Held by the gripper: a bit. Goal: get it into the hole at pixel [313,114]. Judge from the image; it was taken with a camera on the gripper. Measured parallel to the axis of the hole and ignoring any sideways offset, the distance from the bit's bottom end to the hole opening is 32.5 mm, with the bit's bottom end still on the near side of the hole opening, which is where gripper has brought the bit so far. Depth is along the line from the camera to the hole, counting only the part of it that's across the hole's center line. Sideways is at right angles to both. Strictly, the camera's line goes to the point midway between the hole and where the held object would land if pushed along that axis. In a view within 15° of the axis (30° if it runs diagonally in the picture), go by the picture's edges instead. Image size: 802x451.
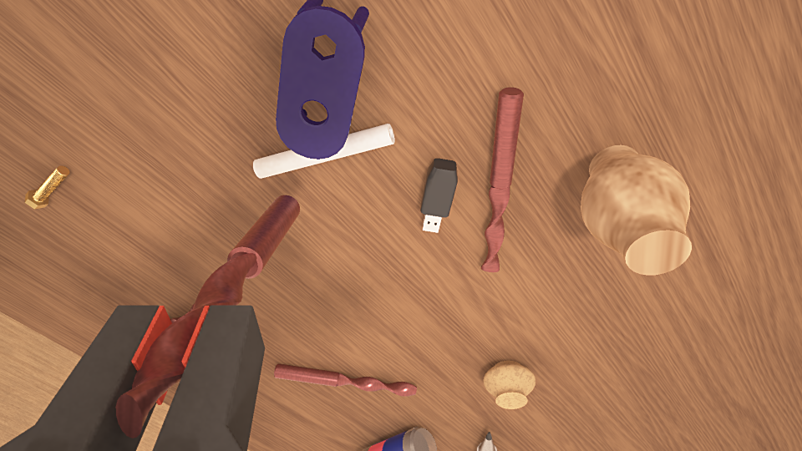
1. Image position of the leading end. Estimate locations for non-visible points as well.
[287, 207]

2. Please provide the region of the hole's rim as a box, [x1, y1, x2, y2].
[300, 101, 327, 126]

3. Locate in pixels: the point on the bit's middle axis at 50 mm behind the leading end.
[239, 270]

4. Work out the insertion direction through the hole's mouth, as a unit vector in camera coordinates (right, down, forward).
[0.08, -0.64, 0.77]

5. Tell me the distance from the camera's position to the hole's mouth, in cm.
19.6 cm

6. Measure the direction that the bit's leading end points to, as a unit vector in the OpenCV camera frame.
[0.05, -0.39, 0.92]

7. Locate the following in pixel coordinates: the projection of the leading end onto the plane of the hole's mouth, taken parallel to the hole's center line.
[307, 161]

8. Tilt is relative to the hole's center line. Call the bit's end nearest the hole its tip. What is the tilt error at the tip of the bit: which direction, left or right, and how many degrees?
Right, 6°

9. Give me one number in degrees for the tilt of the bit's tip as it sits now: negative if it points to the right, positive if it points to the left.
-6°

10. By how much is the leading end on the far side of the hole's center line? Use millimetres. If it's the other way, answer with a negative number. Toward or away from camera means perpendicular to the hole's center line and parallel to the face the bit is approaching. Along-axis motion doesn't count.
22.0

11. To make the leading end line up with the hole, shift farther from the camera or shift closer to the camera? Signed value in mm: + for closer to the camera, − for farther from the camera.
22.0

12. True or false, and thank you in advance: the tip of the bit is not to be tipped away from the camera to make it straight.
True

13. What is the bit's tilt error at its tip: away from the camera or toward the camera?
The tip is off by 15° away from the camera.

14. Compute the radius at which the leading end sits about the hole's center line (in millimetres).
22.6 mm
